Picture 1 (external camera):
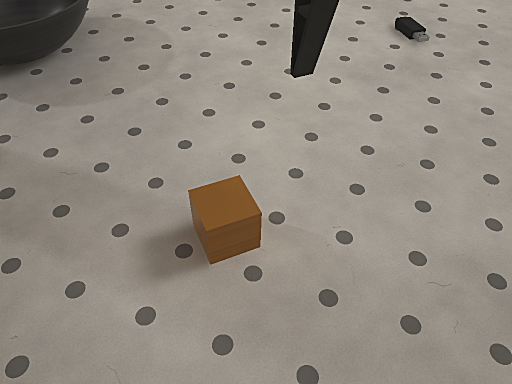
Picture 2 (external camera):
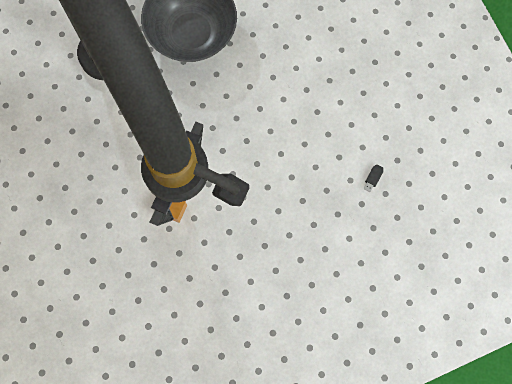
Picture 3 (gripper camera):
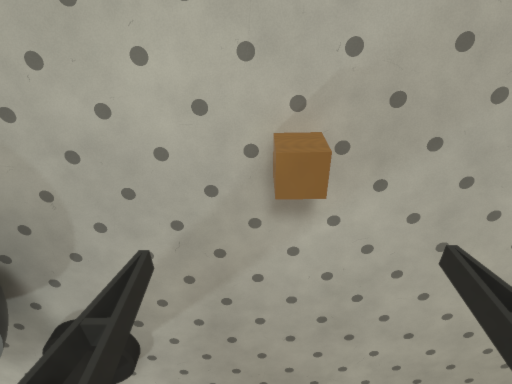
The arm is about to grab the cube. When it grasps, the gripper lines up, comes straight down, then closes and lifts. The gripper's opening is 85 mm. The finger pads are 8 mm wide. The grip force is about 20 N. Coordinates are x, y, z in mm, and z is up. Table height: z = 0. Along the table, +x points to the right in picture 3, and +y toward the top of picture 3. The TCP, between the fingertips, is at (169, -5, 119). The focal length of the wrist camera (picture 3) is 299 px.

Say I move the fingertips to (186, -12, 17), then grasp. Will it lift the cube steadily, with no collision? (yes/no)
yes

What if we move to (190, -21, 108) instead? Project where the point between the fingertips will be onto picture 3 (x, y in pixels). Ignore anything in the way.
(348, 268)

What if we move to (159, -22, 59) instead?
(260, 196)
